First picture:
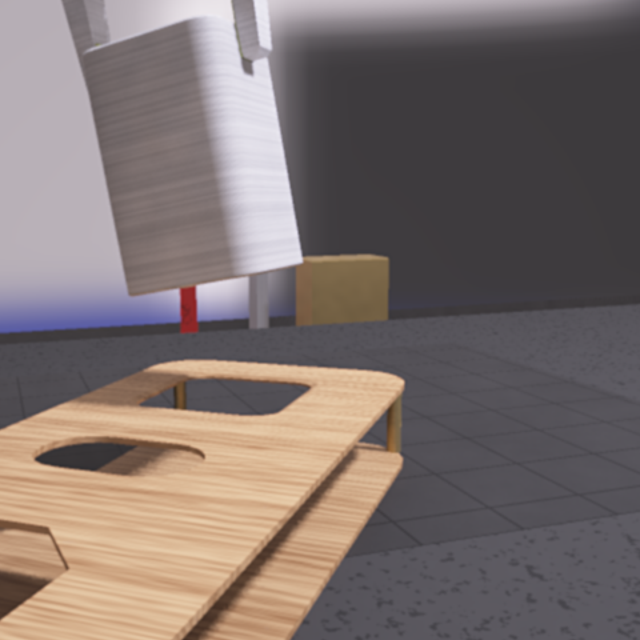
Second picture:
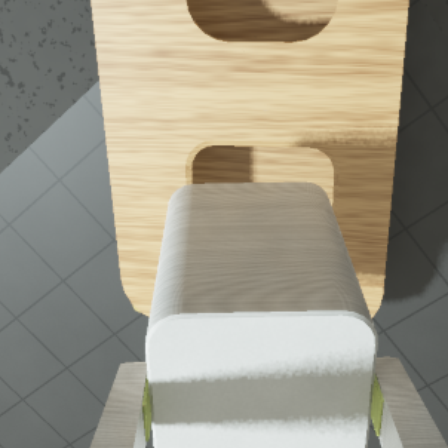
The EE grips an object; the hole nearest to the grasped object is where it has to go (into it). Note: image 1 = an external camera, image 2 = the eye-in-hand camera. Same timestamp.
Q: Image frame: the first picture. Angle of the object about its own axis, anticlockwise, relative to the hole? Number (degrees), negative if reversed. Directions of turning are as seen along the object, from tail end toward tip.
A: -1
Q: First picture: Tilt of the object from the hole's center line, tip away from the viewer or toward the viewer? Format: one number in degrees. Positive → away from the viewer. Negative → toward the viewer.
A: -5
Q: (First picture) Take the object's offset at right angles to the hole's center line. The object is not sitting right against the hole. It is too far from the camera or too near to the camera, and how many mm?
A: Too near to the camera, by 1.2 mm.
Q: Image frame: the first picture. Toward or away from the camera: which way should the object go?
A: Away from the camera
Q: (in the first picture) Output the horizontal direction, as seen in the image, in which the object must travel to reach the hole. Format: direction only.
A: right
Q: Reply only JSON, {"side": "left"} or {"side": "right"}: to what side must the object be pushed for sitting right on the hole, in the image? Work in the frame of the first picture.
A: {"side": "right"}
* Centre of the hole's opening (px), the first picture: (227, 391)
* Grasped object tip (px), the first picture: (218, 280)
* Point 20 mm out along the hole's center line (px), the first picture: (225, 331)
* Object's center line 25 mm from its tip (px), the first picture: (203, 202)
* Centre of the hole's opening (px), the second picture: (261, 215)
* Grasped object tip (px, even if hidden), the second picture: (249, 256)
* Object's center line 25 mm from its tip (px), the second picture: (252, 297)
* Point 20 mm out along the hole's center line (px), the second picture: (253, 239)
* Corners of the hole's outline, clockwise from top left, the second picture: (189, 145), (335, 149), (328, 282), (196, 274)
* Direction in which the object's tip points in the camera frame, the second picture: [-0.02, -0.49, 0.87]
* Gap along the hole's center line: 36.9 mm
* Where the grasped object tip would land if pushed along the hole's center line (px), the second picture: (265, 210)
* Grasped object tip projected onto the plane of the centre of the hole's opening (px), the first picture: (221, 393)
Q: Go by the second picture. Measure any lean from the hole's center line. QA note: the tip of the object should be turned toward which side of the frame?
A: Right
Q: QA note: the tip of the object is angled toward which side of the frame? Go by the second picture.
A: Left
